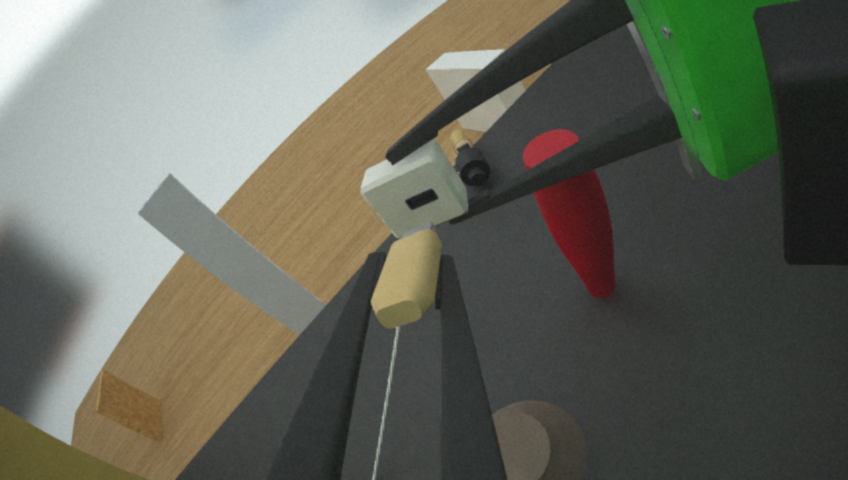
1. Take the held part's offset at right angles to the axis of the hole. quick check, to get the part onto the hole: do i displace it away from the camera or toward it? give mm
away from the camera, 1.7 mm
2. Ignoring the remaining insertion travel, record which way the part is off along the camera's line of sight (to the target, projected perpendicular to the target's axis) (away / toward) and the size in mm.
Toward, 1.7 mm
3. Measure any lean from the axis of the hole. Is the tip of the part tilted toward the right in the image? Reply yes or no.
yes
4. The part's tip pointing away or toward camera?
away
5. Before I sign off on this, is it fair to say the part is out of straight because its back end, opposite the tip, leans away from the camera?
No
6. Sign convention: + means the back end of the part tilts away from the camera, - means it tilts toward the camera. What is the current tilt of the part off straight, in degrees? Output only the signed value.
-15
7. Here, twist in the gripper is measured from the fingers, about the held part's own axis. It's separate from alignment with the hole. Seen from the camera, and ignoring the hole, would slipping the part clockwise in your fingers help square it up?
Yes
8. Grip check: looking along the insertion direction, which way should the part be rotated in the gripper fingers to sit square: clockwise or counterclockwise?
Clockwise
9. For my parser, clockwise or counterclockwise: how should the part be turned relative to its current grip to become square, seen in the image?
clockwise
